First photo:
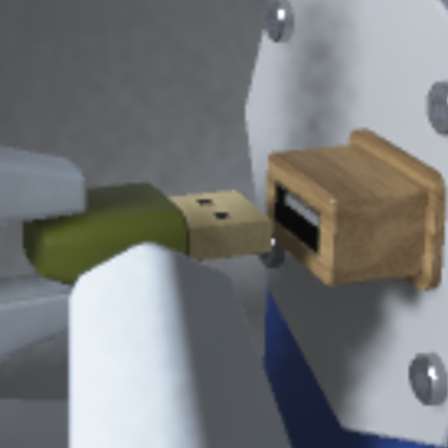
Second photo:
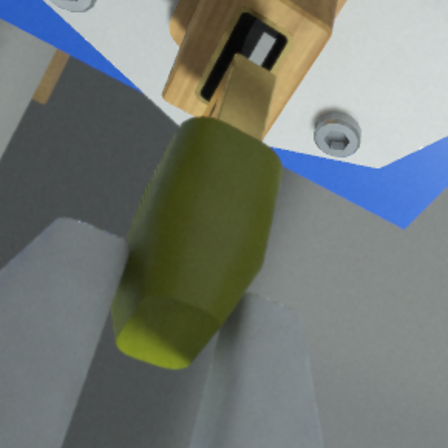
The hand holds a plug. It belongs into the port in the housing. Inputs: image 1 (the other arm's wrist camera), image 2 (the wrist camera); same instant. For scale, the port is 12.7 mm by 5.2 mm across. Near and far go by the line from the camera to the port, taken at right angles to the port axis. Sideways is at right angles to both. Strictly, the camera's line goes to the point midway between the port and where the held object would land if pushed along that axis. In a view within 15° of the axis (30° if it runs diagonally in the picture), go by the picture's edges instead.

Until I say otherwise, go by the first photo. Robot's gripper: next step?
It's lined up and straight, so slide it straight in.

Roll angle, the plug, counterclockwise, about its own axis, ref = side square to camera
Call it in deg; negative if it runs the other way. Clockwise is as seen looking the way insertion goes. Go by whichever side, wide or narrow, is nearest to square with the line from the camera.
-22.5
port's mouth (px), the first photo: (296, 217)
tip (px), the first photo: (254, 220)
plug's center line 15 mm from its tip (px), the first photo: (144, 232)
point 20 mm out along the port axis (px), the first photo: (151, 233)
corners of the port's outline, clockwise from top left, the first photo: (276, 183), (319, 215), (317, 253), (275, 219)
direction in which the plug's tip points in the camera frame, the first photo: [0.98, -0.09, 0.20]
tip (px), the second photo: (234, 104)
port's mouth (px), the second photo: (242, 68)
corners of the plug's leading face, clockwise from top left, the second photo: (237, 50), (279, 75), (232, 151), (193, 131)
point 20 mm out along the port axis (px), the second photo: (204, 196)
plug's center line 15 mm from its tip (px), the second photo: (204, 205)
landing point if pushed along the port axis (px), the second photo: (244, 70)
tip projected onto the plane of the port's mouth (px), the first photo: (297, 215)
